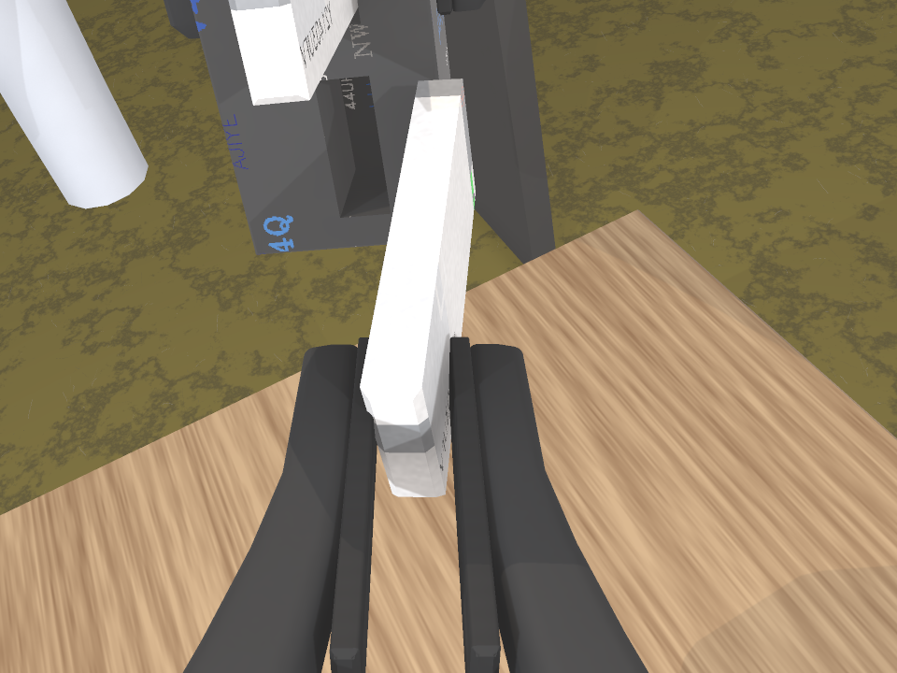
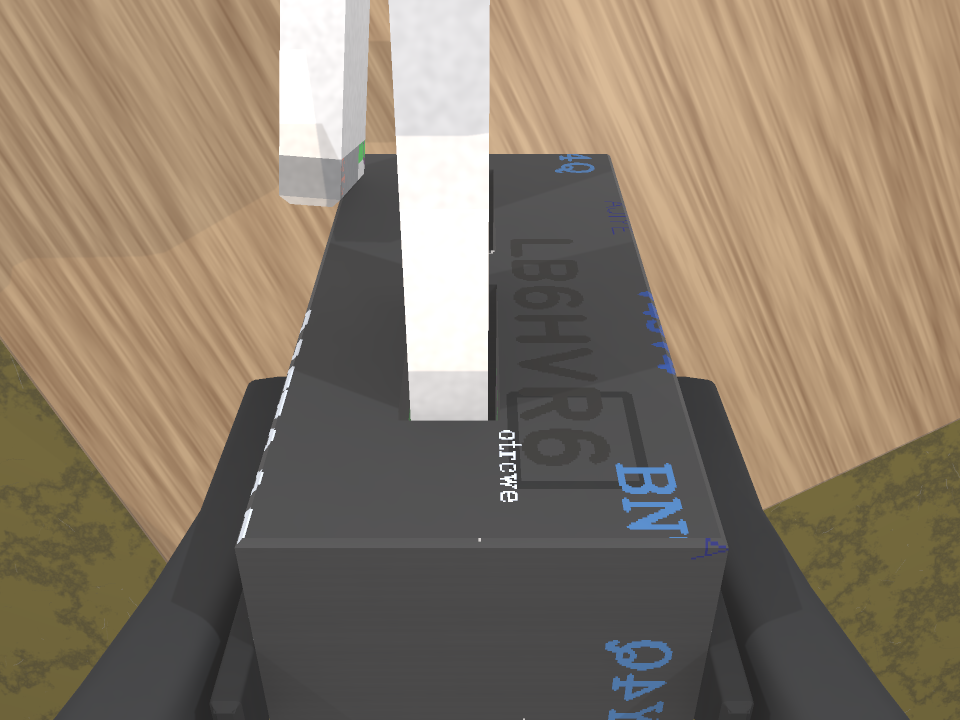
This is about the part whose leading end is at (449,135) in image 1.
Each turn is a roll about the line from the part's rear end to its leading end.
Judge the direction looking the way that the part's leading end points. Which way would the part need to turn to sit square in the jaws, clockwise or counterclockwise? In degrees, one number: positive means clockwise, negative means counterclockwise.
+8
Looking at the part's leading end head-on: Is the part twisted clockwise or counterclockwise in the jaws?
clockwise
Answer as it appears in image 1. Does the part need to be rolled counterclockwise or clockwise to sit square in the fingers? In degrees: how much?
clockwise, 8 deg
